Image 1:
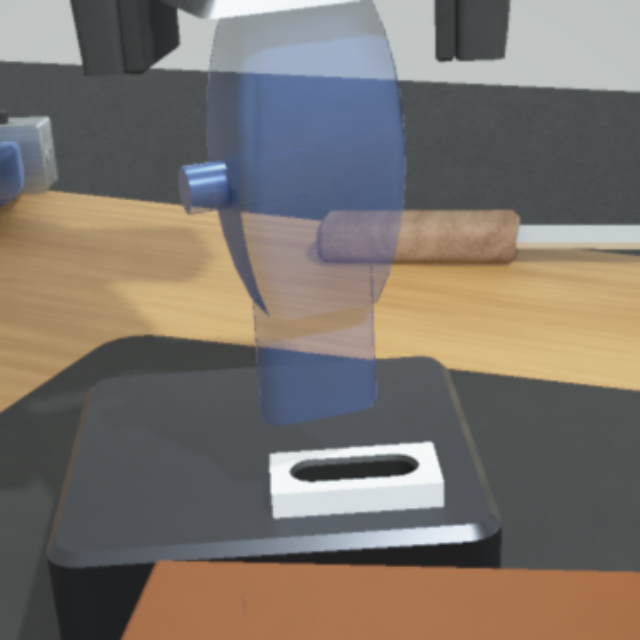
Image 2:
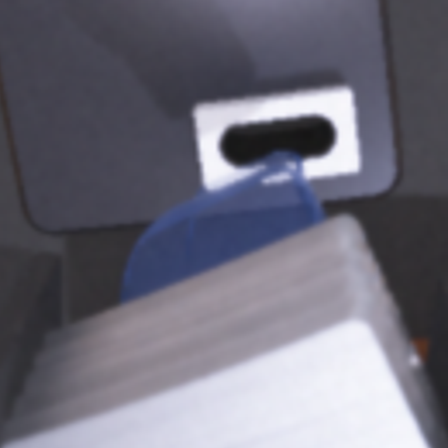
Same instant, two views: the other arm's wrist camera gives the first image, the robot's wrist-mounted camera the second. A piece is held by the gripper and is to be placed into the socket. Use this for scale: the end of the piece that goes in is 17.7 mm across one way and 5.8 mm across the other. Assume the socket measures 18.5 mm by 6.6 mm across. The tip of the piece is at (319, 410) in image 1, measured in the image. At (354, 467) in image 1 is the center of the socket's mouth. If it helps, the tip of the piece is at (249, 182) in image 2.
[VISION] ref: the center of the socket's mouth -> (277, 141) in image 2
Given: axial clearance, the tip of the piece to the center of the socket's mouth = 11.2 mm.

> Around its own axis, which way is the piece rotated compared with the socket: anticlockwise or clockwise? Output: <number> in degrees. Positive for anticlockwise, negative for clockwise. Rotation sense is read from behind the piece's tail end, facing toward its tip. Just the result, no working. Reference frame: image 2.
+17.6
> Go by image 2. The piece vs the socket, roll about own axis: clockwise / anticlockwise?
Anticlockwise
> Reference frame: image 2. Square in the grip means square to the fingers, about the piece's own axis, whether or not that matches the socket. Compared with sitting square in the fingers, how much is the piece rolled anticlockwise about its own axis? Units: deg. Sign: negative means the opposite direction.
+28.7
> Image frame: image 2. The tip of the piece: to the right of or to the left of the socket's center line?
Left
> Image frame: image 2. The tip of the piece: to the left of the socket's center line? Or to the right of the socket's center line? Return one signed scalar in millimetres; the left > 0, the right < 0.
+5
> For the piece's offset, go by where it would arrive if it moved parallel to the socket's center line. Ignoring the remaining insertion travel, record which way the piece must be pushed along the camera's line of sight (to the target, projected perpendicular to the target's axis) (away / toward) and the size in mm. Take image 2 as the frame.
Toward, 3 mm
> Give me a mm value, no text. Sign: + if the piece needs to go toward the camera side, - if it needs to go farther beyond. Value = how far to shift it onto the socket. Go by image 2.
3
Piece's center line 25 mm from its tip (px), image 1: (310, 246)
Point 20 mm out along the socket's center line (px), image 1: (348, 345)
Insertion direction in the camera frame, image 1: [0.07, 0.88, 0.46]
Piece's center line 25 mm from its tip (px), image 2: (247, 248)
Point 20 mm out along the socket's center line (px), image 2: (280, 182)
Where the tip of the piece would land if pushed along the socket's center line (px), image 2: (250, 160)
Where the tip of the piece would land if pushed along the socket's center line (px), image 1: (323, 477)
